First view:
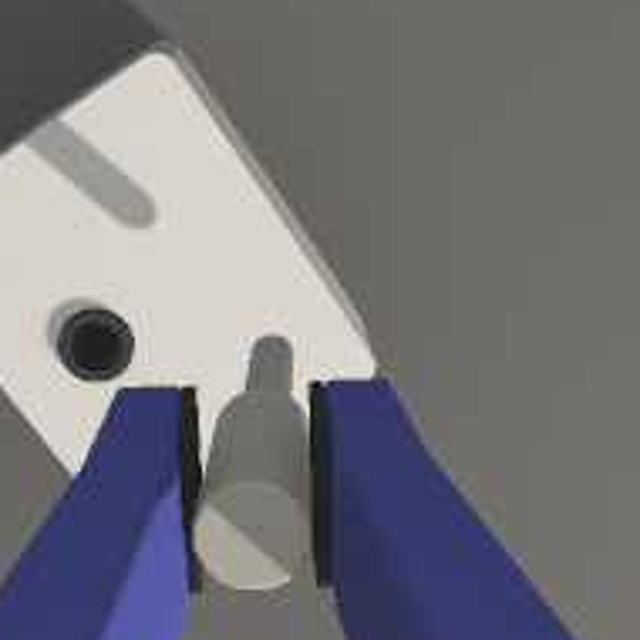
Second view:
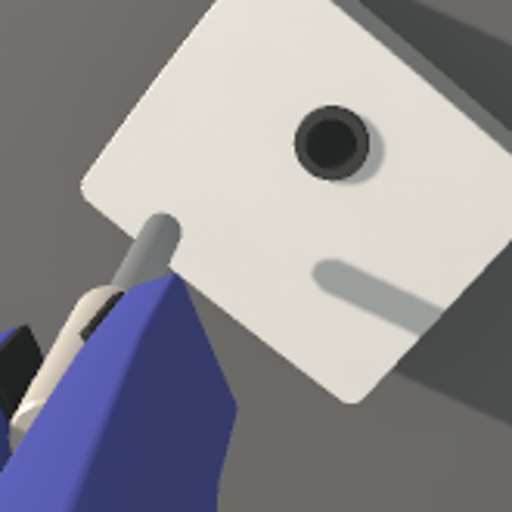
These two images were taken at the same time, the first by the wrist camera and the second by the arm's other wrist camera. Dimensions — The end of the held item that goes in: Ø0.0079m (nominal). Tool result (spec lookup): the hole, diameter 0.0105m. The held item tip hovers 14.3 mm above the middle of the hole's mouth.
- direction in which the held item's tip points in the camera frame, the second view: [-0.12, -0.44, 0.89]
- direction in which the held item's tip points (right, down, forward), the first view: [0.04, -0.37, 0.93]

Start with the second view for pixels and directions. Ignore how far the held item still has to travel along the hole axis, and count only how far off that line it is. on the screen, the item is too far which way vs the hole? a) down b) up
a

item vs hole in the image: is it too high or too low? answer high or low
low
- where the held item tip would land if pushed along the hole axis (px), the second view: [181, 209]

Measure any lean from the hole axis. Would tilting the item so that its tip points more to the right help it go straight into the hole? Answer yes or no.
yes

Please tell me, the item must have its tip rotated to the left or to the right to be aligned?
To the right.
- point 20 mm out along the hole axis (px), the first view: [82, 387]
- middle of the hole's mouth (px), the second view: [331, 144]
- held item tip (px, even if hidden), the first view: [272, 353]

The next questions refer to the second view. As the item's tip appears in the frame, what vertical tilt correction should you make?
Tip tilted down

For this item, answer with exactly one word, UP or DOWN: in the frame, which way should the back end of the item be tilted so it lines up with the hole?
UP
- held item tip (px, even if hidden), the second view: [163, 229]
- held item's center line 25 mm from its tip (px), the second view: [137, 281]
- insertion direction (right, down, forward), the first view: [-0.02, -0.45, 0.89]
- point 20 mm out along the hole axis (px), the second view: [317, 168]
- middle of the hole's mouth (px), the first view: [95, 347]
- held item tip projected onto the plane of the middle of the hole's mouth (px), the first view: [270, 327]
